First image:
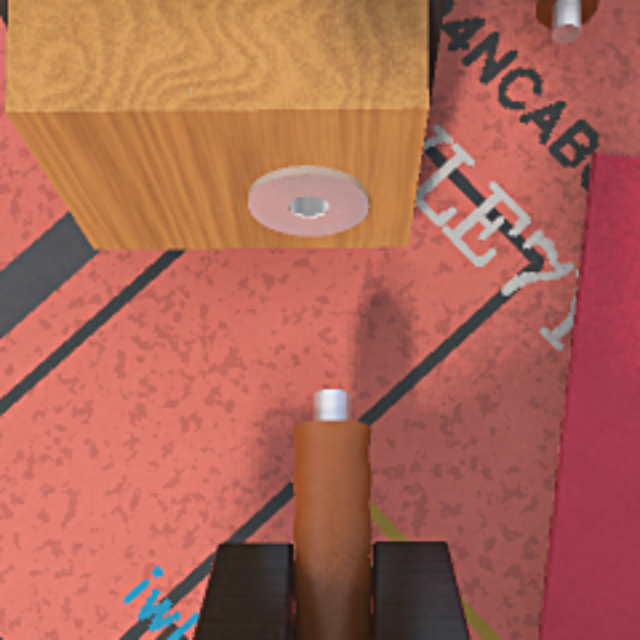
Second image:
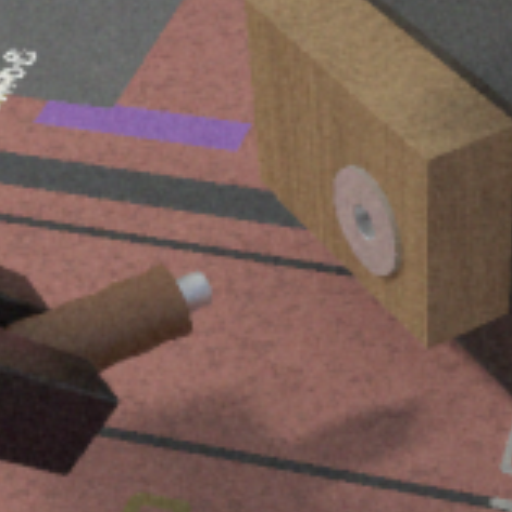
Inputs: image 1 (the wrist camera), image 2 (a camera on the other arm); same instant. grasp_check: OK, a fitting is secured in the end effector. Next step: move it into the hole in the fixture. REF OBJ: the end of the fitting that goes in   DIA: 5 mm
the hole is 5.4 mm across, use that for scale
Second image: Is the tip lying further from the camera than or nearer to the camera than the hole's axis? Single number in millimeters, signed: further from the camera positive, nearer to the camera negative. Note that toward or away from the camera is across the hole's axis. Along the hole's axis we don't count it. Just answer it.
-4
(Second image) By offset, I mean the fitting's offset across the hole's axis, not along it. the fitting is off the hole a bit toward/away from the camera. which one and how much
toward, 4 mm
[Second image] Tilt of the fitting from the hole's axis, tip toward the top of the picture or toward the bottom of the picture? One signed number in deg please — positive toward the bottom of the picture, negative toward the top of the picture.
0
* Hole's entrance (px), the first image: (308, 207)
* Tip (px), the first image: (331, 394)
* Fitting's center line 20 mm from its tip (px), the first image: (332, 544)
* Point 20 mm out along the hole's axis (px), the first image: (309, 348)
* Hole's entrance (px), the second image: (363, 222)
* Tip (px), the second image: (204, 287)
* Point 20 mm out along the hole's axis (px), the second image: (243, 273)
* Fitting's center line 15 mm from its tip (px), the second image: (104, 328)
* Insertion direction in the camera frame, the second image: [0.85, -0.39, 0.36]
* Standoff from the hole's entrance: 27 mm
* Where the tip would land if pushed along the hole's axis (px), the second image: (374, 216)
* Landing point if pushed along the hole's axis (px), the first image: (330, 194)
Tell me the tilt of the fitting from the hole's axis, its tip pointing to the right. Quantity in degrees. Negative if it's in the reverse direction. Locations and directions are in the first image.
0
